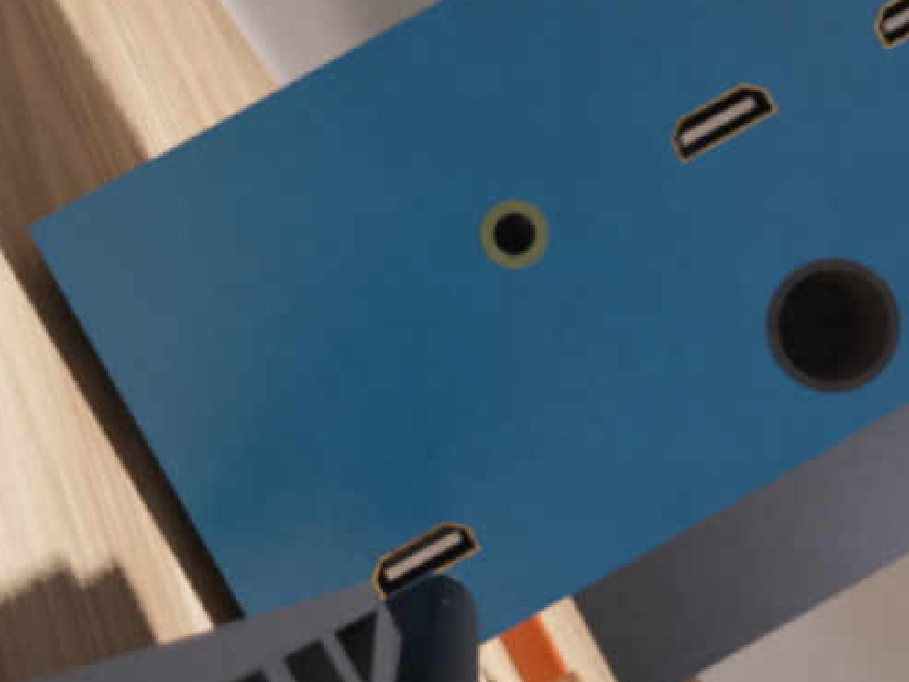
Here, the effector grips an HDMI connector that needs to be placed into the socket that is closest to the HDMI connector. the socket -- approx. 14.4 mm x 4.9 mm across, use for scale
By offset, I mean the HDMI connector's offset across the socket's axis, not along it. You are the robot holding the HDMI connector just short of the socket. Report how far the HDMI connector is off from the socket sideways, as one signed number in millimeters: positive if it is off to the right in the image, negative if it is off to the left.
-1.3 mm
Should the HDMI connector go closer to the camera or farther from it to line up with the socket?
Closer
